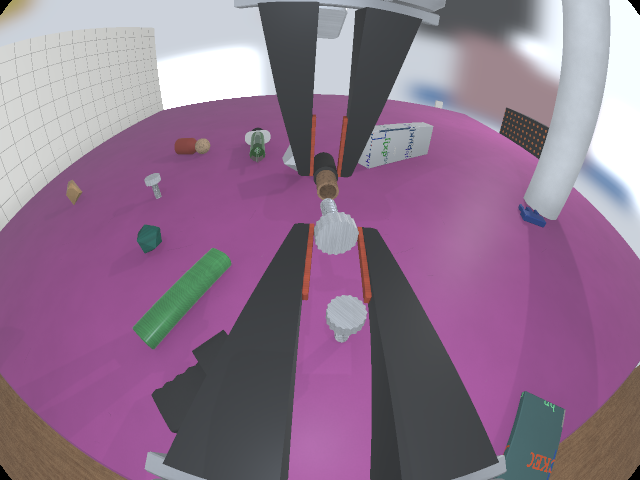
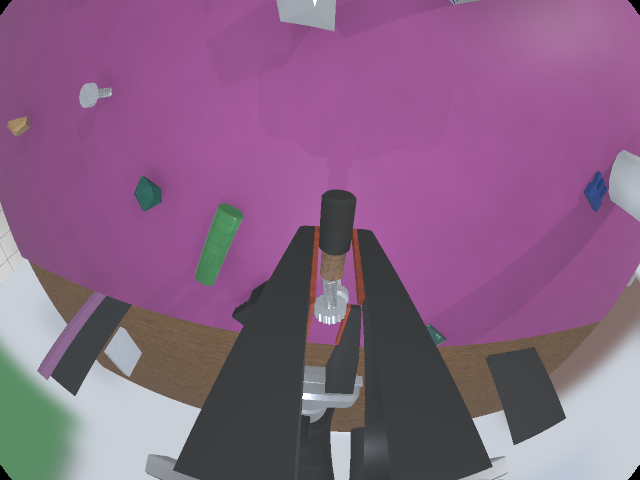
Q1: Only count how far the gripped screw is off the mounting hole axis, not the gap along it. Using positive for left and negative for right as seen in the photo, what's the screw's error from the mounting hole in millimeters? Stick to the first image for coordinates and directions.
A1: +1.1 mm
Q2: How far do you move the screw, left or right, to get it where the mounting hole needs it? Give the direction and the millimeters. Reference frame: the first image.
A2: 1.1 mm right
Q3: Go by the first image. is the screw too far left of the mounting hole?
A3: yes
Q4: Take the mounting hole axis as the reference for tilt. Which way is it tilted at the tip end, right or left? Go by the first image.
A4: left
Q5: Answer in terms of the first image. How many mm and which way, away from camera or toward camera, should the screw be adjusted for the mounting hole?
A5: 3.7 mm toward the camera.
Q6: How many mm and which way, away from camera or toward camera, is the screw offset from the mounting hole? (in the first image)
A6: 3.7 mm away from the camera.
